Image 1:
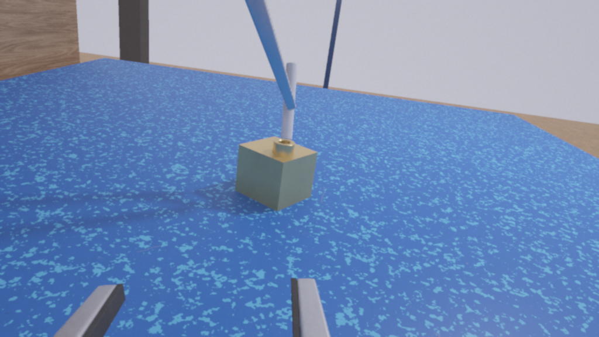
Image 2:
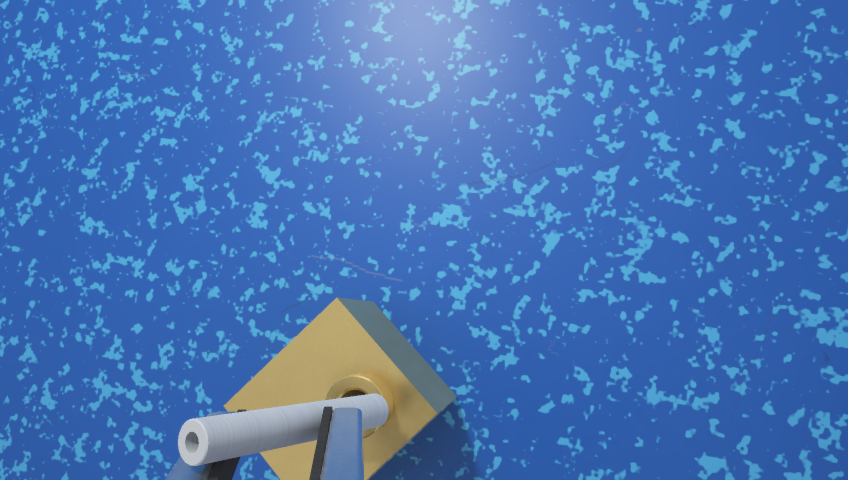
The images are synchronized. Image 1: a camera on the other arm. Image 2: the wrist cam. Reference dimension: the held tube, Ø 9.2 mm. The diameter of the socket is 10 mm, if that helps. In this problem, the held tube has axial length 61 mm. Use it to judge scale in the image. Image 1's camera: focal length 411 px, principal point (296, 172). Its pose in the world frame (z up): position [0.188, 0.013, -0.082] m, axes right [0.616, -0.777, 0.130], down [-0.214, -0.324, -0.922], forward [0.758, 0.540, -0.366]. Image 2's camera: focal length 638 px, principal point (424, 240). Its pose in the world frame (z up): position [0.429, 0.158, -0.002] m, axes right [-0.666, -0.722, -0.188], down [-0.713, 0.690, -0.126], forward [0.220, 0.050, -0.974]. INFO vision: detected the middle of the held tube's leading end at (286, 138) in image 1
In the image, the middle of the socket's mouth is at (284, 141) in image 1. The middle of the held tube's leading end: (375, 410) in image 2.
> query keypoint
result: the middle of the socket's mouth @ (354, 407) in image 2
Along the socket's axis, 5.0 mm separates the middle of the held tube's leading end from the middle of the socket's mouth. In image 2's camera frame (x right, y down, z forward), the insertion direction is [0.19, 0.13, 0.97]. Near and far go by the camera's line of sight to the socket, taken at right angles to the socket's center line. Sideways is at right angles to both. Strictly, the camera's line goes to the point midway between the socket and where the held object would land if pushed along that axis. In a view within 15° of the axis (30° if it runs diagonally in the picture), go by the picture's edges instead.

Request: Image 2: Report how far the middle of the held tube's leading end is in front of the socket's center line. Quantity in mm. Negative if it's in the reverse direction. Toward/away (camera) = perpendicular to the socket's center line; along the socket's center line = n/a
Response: +7
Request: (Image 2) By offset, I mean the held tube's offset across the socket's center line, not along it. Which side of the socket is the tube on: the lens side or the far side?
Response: the lens side
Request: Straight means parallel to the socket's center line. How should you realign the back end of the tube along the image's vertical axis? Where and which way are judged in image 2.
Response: Tilt it down
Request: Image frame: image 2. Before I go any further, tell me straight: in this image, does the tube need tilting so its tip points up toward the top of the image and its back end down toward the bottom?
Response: Yes
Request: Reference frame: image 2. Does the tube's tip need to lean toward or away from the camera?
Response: It needs to lean away from the camera.
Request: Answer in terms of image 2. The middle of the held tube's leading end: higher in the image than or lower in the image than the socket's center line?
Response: lower
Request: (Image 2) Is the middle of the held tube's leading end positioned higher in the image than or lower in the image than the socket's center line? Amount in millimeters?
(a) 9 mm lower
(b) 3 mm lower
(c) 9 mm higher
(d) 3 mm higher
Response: b
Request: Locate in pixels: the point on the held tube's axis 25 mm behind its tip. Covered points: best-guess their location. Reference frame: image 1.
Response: (288, 108)
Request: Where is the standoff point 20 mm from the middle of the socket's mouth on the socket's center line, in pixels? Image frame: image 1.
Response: (287, 118)
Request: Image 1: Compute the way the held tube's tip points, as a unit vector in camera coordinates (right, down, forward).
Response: [-0.07, 1.00, 0.00]
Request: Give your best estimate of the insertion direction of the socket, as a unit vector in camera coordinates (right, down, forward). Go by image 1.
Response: [-0.13, 0.92, 0.37]
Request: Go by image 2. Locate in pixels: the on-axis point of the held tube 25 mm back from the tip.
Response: (315, 420)
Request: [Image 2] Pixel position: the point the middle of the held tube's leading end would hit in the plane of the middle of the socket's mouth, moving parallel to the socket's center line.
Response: (379, 407)
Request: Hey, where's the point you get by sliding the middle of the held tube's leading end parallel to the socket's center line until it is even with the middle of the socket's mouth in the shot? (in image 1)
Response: (285, 144)
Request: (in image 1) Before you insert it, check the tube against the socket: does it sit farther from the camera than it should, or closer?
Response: Closer
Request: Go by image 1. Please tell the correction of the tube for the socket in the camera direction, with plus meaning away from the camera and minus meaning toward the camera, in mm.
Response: +8 mm
